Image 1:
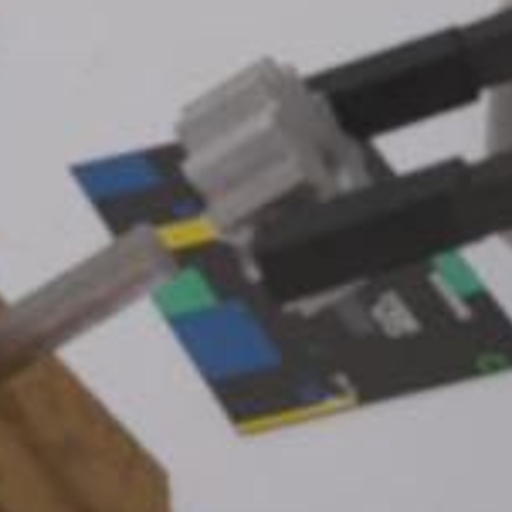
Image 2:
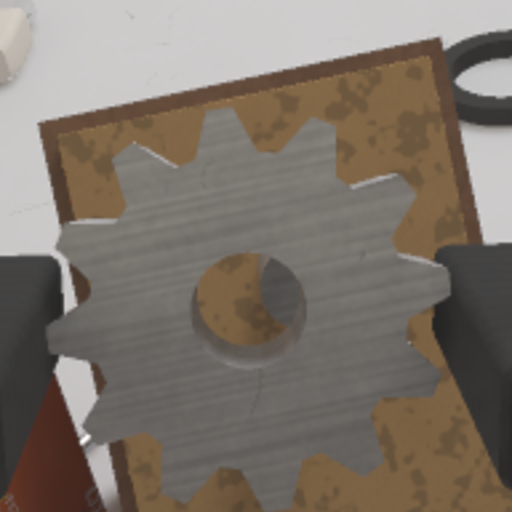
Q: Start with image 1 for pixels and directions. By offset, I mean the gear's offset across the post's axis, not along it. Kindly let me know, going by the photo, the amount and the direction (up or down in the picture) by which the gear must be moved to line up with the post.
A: Up, 1 mm
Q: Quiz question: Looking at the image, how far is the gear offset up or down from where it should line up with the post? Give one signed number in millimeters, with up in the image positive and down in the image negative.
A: -1 mm
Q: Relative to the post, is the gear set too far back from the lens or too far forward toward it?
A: Too far forward toward the lens, 6 mm.
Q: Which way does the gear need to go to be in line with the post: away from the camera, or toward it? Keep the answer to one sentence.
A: It needs to go away from the camera.
